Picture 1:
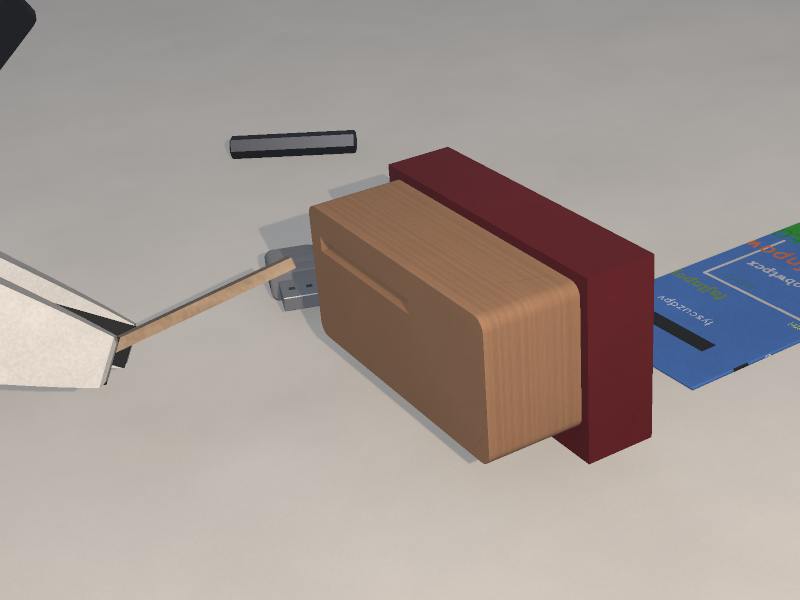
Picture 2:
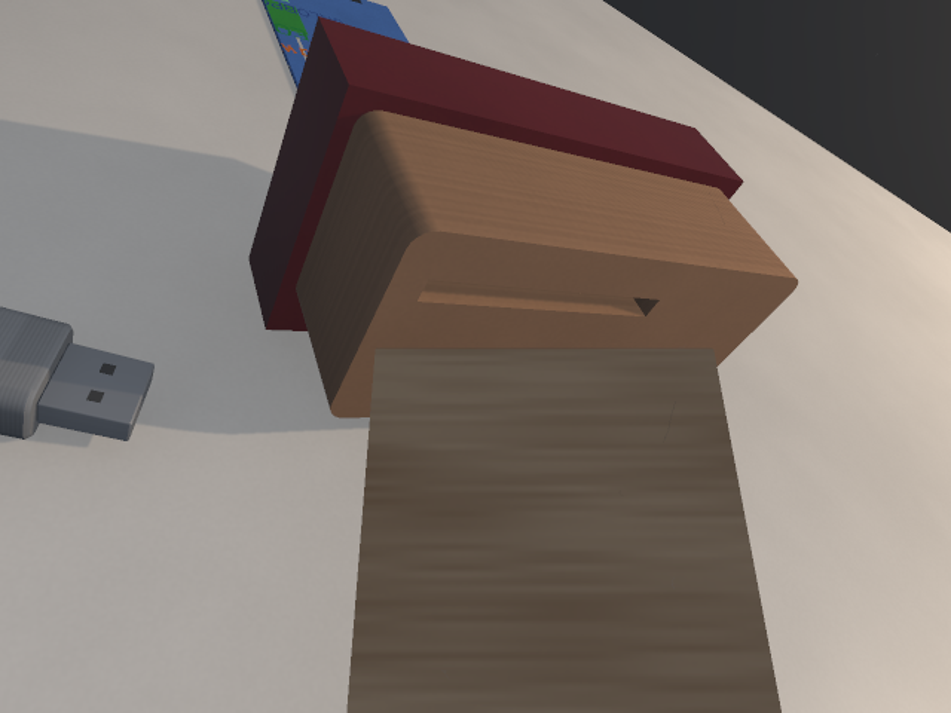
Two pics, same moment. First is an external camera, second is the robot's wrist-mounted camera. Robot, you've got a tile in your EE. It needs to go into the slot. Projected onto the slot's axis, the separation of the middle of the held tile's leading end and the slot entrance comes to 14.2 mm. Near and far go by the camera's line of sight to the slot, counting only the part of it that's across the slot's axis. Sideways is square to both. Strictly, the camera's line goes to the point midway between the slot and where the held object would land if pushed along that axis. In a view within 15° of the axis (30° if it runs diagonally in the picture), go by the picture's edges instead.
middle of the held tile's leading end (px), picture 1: (291, 261)
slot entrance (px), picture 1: (362, 273)
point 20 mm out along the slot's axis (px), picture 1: (292, 297)
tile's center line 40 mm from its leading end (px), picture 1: (148, 328)
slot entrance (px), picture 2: (550, 300)
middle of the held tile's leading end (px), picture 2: (543, 352)
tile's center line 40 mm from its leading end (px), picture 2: (561, 691)
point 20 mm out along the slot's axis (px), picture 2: (609, 403)
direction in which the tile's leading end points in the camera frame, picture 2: [0.00, -0.88, 0.47]
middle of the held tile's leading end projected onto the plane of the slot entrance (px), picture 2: (503, 277)
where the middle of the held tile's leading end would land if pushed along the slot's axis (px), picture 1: (340, 245)
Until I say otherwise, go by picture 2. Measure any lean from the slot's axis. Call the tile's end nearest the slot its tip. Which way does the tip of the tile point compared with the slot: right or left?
Right
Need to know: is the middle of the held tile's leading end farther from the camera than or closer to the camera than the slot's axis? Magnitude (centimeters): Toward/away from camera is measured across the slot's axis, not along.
closer, 1.08 cm
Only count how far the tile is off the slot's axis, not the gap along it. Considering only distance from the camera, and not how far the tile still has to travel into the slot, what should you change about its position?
Move it farther from the camera
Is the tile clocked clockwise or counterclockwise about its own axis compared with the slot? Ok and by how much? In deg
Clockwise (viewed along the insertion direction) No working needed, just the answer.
counterclockwise, 28 deg
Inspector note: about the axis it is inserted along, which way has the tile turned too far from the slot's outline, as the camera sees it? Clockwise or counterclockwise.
counterclockwise
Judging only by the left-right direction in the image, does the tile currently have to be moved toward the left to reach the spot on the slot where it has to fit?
No
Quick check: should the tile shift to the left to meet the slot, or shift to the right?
It should shift to the right.
